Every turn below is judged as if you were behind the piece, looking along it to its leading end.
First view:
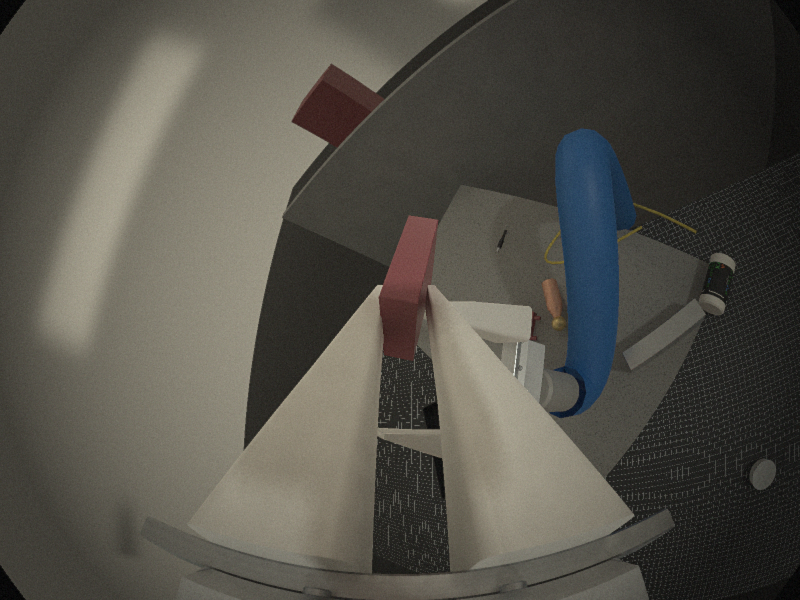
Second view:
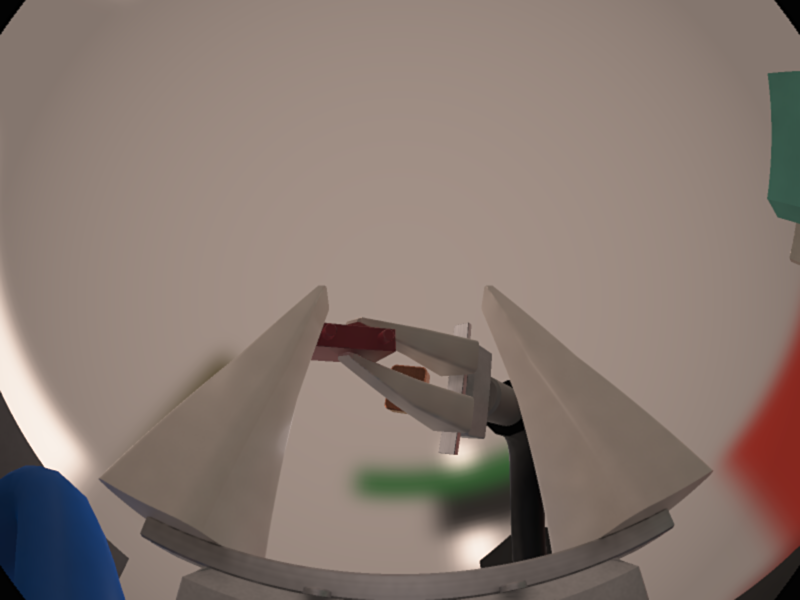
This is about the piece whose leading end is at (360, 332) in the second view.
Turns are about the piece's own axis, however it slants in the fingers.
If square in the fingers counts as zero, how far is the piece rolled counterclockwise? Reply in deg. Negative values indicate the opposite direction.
-13

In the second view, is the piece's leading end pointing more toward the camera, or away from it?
toward

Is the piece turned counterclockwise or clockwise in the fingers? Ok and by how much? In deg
clockwise, 13°
